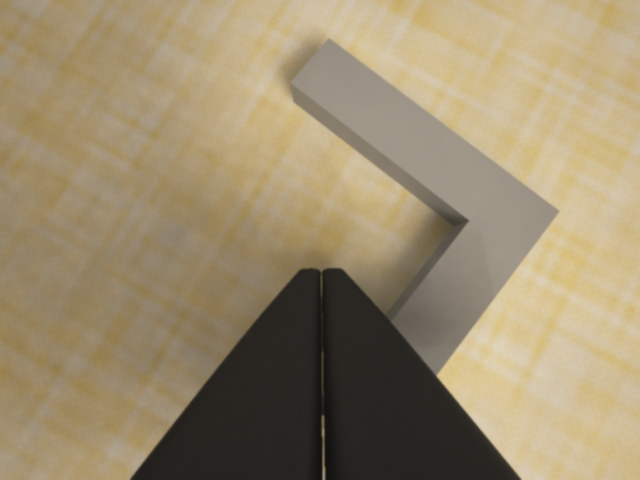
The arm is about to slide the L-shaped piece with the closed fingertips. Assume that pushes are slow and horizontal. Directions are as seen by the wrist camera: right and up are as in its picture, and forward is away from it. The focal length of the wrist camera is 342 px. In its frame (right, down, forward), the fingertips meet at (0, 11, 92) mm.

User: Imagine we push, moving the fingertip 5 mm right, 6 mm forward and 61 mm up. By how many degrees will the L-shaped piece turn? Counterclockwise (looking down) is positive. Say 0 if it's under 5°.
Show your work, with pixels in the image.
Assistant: The push goes from (321, 279) to (338, 65).
In the image, it goes mostly up.
The center of mass is at (417, 229).
The push's line passes left of the center of mass.
Pushing up, left of the center of mass, turns it clockwise.
Answer: -18
